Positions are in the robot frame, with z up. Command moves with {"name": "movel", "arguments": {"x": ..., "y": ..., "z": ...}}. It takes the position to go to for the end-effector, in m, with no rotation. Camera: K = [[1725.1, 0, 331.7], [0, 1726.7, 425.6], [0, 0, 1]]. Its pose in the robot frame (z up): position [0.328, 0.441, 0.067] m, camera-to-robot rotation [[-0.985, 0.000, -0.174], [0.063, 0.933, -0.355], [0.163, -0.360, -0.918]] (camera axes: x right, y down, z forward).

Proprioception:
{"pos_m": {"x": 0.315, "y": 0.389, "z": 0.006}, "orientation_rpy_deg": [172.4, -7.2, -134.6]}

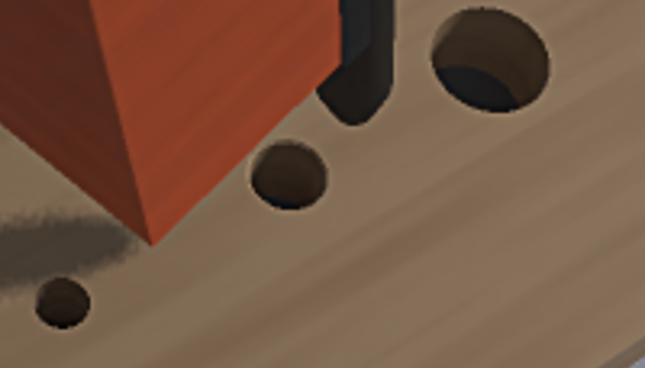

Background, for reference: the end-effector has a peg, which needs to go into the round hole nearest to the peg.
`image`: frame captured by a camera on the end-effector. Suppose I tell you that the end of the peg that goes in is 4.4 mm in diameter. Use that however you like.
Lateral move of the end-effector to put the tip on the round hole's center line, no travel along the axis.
{"name": "movel", "arguments": {"x": 0.317, "y": 0.387, "z": 0.006}}
